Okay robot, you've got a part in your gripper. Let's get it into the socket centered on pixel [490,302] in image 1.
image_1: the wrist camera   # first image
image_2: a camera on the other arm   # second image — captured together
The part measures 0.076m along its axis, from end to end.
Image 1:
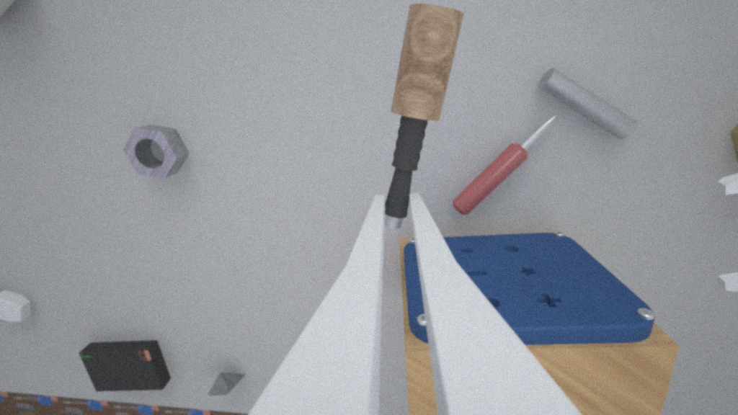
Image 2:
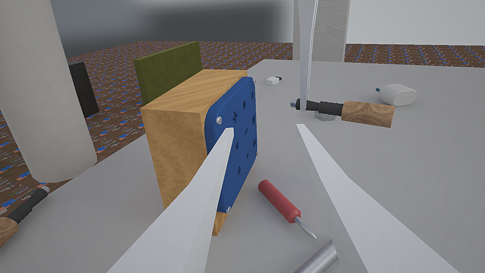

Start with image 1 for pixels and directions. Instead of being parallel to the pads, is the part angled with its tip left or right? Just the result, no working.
Left

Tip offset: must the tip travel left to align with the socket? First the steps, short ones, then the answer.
Tip at (392, 225), socket at (490, 302)
Gap along the axis ≈ 30.2 mm
Pushed straight in, it lands at (396, 290)
Its miss has a component of 93.5 px left
Scale that way ≈ 2.51 px/mm
Offset = 93.5 / 2.51 = 37.3 mm
=> No

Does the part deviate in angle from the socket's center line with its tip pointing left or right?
Left

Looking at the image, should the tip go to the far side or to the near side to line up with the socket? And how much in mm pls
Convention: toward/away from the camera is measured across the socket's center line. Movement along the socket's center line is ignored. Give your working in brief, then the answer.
Image 1: tip at (392, 225), socket at (490, 302)
Image 2: tip at (291, 103), socket at (244, 105)
Let g be the gap along the axis, d the offset away from image 1's camera, and s the offset to the right in image 1
s ≈ -37.3 mm
In image 1 it looks 24.9 mm out along the axis: 0.83 g + 0.56 d + 0.08 s = 24.9
In image 2 it looks -4.3 mm across the axis (down is positive): 0.97 d + 0.26 s = -4.3
Solving: g = 29.8 mm, d = 5.6 mm
=> Near side, 5.6 mm
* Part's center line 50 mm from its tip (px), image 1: (419, 94)
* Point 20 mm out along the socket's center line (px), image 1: (492, 256)
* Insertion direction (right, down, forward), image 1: [0.08, 0.94, 0.34]
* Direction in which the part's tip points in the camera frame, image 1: [-0.16, 0.92, 0.36]
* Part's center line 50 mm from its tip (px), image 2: (354, 111)
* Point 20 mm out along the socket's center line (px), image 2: (270, 107)
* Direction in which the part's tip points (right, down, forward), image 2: [-0.85, -0.19, 0.49]
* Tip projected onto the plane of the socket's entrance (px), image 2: (257, 101)

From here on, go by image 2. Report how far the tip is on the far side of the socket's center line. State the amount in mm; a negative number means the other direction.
37.5

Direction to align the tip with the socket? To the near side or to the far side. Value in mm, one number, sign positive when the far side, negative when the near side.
-37.5
